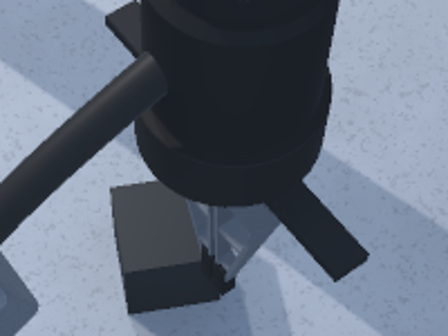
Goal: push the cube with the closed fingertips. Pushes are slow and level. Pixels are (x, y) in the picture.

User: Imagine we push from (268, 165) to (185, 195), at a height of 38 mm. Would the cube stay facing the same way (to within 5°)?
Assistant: No.
